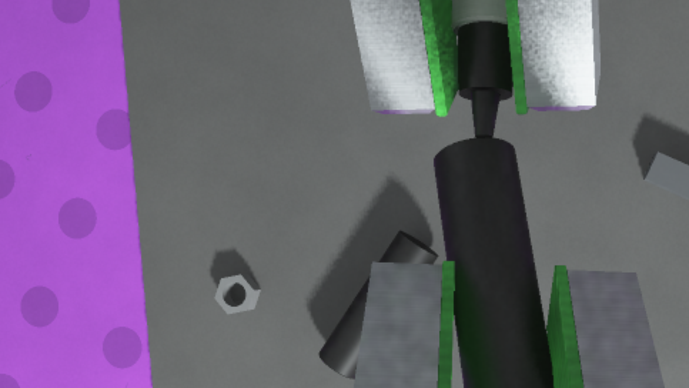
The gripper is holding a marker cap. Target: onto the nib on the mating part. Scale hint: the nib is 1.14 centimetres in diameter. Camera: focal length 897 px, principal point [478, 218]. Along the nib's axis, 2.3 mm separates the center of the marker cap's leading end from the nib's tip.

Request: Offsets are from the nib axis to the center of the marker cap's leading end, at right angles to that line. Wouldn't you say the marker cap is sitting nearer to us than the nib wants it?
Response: No
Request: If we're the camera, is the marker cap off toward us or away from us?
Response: away from us
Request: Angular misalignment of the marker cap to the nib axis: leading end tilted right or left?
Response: Left
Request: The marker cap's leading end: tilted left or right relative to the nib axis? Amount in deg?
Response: Left, 10°
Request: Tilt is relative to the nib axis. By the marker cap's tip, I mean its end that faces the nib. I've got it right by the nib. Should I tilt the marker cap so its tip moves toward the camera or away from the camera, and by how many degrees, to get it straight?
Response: Tip toward the camera, 13°
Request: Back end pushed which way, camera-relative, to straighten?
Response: Away from the camera.
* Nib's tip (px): [484, 136]
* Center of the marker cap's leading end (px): [474, 155]
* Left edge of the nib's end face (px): [474, 136]
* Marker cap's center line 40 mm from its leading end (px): [505, 357]
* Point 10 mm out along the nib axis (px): [482, 189]
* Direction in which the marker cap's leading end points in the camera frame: [-0.14, -0.92, 0.36]
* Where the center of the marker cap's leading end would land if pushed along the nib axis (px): [474, 143]
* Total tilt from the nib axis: 16°
